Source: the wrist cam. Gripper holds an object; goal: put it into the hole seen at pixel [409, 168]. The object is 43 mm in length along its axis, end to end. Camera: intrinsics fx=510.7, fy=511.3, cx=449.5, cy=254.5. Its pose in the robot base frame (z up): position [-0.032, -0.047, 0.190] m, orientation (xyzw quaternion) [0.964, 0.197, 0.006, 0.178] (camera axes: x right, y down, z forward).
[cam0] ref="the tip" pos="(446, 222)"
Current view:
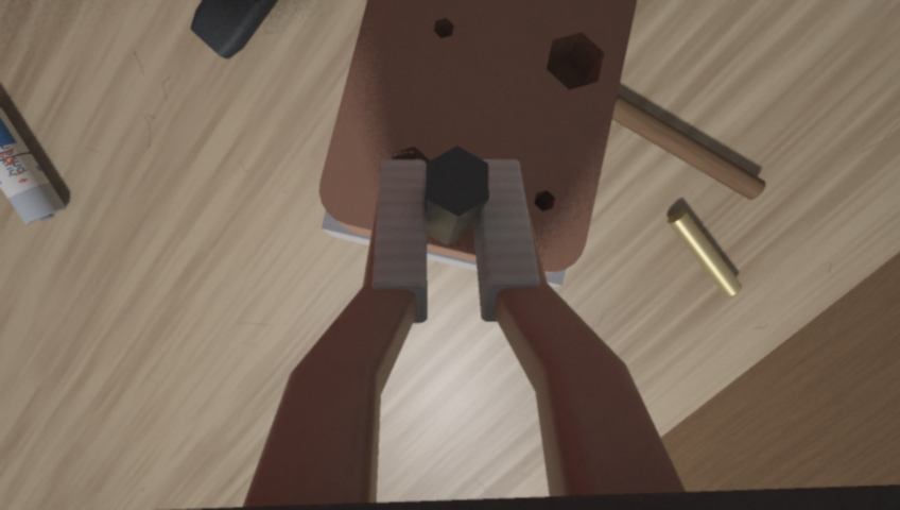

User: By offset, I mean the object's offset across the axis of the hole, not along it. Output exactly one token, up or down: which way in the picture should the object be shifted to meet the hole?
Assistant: up

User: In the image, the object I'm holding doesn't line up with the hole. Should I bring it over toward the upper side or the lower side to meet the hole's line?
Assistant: upper

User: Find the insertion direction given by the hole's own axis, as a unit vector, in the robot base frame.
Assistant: [0.07, -0.42, -0.90]

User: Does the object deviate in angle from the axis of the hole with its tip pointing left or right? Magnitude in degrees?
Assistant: 0°

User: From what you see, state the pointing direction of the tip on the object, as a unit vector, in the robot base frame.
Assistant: [0.07, -0.42, -0.90]

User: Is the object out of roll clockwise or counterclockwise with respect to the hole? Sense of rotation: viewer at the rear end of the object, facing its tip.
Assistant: counterclockwise

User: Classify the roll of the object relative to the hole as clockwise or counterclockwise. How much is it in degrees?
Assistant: 14° counterclockwise

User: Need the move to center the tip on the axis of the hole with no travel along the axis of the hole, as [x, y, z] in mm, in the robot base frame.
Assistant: [-13.7, 8.8, -5.2]

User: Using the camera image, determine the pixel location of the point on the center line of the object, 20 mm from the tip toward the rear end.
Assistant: (450, 207)

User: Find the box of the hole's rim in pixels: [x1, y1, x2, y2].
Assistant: [387, 146, 430, 189]

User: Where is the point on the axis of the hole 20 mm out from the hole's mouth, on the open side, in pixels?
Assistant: (406, 144)

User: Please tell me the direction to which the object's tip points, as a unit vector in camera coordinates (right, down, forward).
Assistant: [-0.04, 0.08, 1.00]

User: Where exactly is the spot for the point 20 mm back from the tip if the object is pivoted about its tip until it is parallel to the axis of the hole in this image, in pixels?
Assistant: (450, 207)

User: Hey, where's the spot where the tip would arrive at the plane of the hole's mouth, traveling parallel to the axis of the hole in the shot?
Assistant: (445, 226)

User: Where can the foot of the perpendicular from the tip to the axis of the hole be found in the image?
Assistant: (408, 160)

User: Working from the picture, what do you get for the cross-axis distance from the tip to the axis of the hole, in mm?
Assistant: 17

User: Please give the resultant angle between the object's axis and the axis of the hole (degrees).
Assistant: 0
